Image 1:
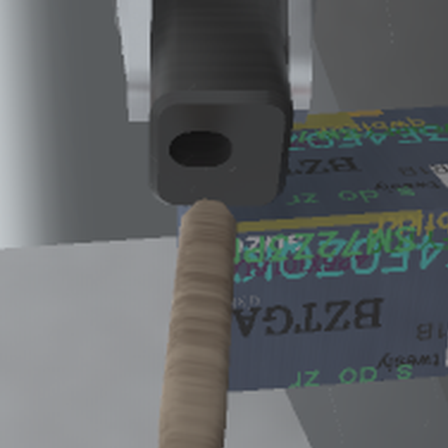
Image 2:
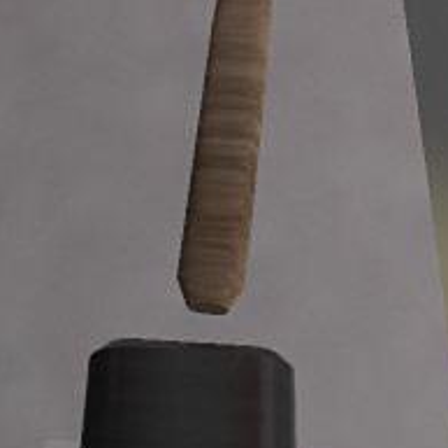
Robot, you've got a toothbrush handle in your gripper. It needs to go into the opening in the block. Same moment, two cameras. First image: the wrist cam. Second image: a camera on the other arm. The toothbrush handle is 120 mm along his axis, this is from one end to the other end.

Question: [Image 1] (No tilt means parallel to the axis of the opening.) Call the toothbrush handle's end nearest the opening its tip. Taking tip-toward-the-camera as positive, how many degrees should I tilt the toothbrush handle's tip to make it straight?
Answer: 4 degrees
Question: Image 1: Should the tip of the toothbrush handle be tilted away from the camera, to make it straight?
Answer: No
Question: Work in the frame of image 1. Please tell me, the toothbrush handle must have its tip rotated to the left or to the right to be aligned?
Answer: To the left.
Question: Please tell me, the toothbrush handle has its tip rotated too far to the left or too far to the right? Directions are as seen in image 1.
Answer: Too far to the right.
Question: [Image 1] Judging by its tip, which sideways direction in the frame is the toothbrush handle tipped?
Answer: Right
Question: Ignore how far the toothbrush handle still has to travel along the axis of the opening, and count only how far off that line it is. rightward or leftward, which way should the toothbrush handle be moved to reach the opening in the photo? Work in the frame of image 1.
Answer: leftward
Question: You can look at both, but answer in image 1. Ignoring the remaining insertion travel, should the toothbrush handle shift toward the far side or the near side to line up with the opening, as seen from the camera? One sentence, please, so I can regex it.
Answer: It should shift toward the near side.
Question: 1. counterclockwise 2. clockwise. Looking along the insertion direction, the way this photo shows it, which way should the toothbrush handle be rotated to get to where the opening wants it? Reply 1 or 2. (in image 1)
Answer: 1
